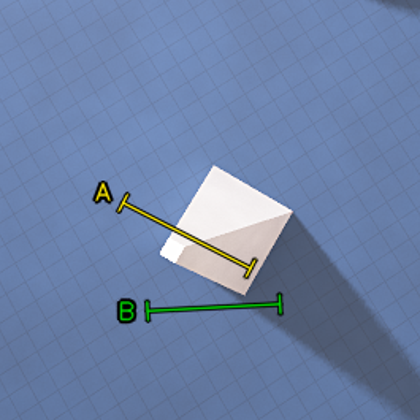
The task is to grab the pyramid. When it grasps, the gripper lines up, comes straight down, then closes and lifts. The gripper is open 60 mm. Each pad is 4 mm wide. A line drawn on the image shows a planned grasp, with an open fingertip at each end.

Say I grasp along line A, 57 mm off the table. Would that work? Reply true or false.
true
